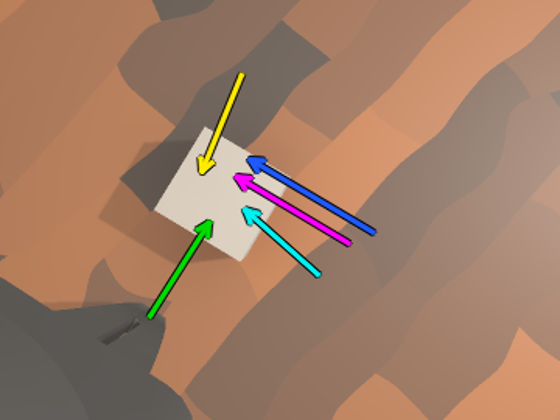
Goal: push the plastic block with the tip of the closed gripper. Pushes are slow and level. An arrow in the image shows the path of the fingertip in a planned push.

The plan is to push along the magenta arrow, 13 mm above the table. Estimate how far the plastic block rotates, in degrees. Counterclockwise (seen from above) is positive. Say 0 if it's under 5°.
30
